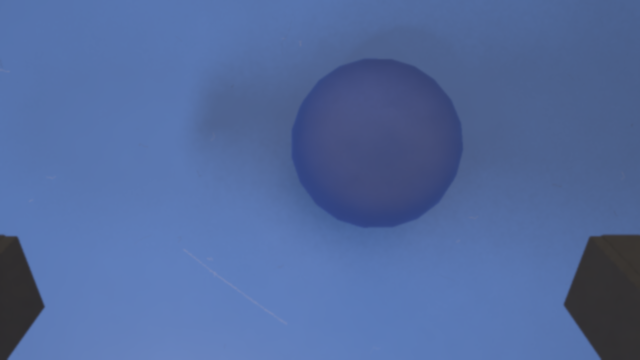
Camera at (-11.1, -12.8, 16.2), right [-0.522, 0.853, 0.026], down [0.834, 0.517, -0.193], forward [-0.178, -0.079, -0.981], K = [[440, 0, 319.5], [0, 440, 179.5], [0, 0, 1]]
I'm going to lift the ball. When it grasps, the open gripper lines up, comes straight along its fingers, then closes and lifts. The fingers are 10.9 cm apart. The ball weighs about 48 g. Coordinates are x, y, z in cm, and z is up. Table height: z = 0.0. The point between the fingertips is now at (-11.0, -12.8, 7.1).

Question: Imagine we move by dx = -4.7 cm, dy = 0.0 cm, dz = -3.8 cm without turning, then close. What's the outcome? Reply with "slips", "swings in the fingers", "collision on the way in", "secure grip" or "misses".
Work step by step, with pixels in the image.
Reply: Open fingertips: (209, 133) and (564, 135)
Their height above the table: 3.3 cm
Way in: clear.
The fingers overlap it by 2.3 cm from their tips.
Width at the pads: 5.2 cm
Once gripped, the pads press on it about 15° from head-on.
Weight: about 48 g
Center of mass: (374, 144)
The pads can hold that.
Answer: secure grip
